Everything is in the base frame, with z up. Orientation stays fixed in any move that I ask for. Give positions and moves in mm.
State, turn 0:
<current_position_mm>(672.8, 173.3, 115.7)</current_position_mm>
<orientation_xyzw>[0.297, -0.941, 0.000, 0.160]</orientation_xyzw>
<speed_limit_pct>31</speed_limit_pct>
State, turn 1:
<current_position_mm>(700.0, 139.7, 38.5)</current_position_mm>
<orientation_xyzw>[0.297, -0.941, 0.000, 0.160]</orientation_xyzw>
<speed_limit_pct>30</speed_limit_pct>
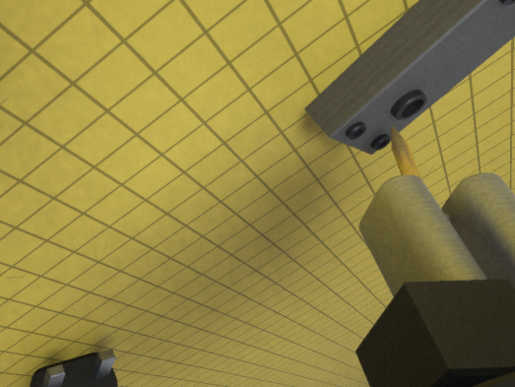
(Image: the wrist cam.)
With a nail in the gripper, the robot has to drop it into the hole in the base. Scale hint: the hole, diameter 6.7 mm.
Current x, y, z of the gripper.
(700.0, 139.7, 38.5)
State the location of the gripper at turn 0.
(672.8, 173.3, 115.7)
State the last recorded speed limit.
30%
